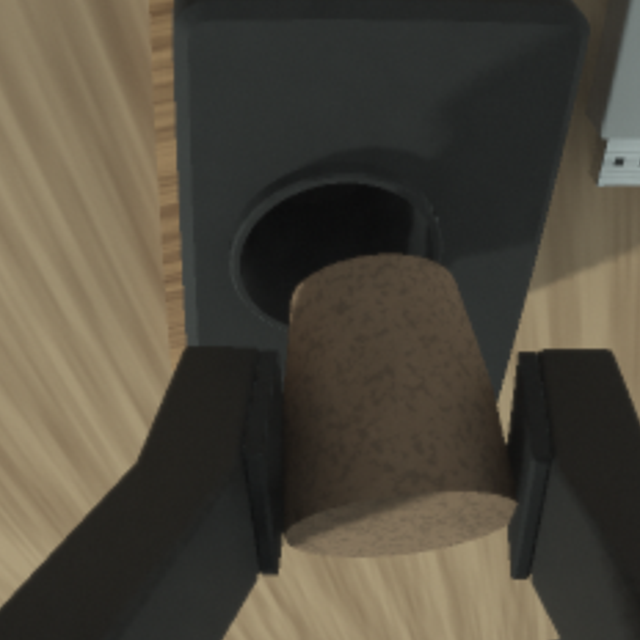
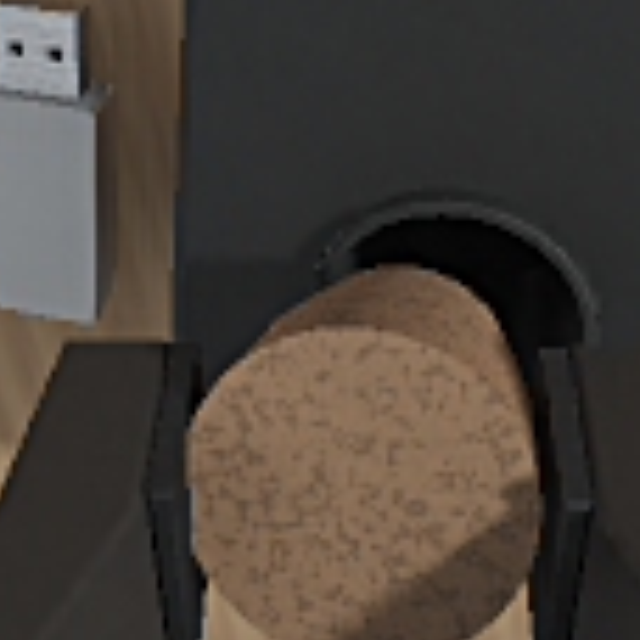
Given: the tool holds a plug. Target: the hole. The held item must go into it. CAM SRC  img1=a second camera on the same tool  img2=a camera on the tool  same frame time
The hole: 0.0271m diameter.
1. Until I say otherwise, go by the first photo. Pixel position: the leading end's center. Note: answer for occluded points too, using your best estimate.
(373, 297)
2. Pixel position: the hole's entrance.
(337, 262)
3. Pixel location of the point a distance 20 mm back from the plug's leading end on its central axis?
(391, 438)
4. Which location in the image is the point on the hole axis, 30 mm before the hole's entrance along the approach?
(370, 428)
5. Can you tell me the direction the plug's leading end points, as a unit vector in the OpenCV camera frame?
[-0.08, -0.87, 0.49]
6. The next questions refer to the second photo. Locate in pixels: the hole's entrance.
(449, 328)
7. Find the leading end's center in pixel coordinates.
(400, 372)
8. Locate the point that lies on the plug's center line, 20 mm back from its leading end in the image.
(374, 447)
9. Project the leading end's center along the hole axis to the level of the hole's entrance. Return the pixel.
(413, 325)
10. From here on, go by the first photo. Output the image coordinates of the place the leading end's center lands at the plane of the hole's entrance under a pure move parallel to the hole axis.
(364, 257)
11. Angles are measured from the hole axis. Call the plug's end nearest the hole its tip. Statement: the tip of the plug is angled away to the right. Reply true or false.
true
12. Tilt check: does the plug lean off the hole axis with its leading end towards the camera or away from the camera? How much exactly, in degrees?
18° towards
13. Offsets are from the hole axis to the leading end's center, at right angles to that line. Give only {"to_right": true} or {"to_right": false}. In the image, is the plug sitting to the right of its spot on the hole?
{"to_right": true}
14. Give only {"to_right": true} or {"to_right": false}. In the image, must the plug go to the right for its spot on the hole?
{"to_right": false}
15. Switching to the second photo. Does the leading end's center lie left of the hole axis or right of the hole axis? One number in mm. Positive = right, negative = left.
-4
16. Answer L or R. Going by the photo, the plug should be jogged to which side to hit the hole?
R
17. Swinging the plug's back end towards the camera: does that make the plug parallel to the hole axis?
No
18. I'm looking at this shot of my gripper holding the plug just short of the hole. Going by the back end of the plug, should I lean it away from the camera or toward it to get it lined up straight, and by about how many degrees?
Away from the camera, 18°
